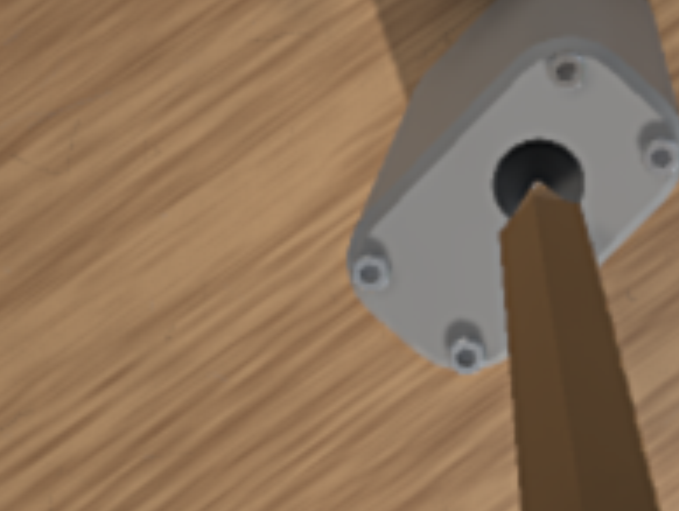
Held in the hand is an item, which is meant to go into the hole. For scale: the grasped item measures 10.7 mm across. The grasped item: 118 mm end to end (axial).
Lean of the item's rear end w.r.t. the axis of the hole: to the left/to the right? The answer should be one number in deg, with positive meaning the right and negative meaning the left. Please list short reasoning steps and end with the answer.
Leading end at [537, 186]
50 mm back along its center line: [579, 433]
If it were straight, that would be at [517, 439]
The difference has a component of 62.0 px to the right
At about 12.69 px/mm, that's 62.0 / 12.69 = 4.9 mm
Its rear end leans asin(4.9 / 50) = 6° that way, so its leading end points to the left
Answer: 6
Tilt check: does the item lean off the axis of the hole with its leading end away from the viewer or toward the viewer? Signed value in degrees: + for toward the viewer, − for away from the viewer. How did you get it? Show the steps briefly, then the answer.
If it were straight, the item would be seen about 22° from end-on
It's seen about 22° from end-on
Its rear end leans 22 - 22 = 0°
Answer: 0
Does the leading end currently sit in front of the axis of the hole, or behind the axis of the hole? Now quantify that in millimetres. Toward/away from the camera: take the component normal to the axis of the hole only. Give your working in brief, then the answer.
Leading end at [537, 186], hole at [538, 183]
Gap along the axis ≈ 13.5 mm
Pushed straight in, it lands at [541, 145]
Its miss has a component of 38.0 px toward the viewer
Scale that way ≈ 7.31 px/mm
Offset = 38.0 / 7.31 = 5.2 mm
Answer: In front, 5.2 mm
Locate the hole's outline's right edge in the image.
[585, 186]
